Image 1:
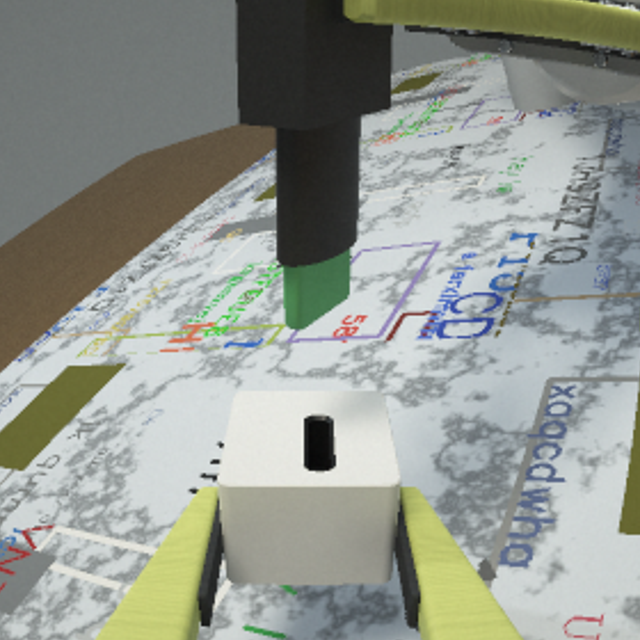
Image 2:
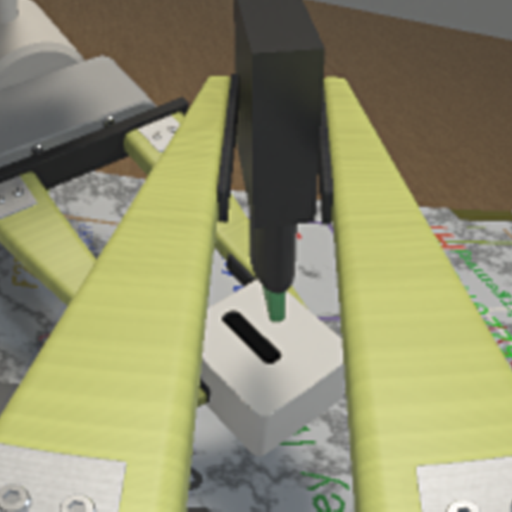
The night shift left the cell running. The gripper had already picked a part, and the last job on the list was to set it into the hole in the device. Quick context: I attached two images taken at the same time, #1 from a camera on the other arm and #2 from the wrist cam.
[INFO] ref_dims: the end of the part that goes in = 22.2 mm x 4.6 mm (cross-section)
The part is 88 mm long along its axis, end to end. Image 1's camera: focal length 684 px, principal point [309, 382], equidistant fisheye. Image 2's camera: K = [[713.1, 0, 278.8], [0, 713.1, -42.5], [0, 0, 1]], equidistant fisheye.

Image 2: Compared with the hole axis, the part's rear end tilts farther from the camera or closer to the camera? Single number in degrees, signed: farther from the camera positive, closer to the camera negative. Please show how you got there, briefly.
If it were straight, the part would be seen about 38° from end-on
It's seen about 41° from end-on
Its rear end leans 41 - 38 = 3° farther from the camera, so its tip points closer to the camera
=> 3
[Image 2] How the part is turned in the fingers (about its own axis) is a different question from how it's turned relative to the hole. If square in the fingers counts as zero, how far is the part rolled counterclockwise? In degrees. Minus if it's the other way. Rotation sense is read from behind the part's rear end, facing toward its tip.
10
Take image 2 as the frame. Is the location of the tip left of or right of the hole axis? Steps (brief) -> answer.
Tip at [271, 294], hole at [251, 336]
Gap along the axis ≈ 29.1 mm
Pushed straight in, it lands at [265, 350]
Its miss has a component of 15.9 px right
Scale that way ≈ 3.23 px/mm
Offset = 15.9 / 3.23 = 4.9 mm
=> right
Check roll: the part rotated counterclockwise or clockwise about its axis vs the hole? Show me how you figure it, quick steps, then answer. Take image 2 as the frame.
Across its tip, its midline runs from [263, 295] to [279, 293]
Matched to the hole, that would run from [265, 298] to [277, 290]
So it's rolled about 32° clockwise
=> clockwise
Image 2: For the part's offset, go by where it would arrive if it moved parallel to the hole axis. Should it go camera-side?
No.
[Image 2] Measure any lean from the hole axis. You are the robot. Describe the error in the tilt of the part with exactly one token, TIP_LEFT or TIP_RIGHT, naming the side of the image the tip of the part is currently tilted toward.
TIP_RIGHT
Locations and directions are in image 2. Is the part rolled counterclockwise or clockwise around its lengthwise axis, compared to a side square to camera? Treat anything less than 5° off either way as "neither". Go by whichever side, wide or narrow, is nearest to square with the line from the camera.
counterclockwise
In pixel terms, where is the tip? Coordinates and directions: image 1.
[318, 310]
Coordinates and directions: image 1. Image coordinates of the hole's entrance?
[319, 441]
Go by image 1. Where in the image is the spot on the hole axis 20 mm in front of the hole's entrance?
[319, 361]
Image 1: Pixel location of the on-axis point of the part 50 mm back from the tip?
[320, 78]
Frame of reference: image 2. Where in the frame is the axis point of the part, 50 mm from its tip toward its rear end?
[273, 156]
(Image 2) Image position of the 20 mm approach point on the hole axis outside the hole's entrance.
[253, 299]
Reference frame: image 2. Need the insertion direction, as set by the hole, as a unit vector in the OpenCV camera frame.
[-0.07, 0.91, 0.42]
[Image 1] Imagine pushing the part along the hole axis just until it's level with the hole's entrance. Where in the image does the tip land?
[317, 426]
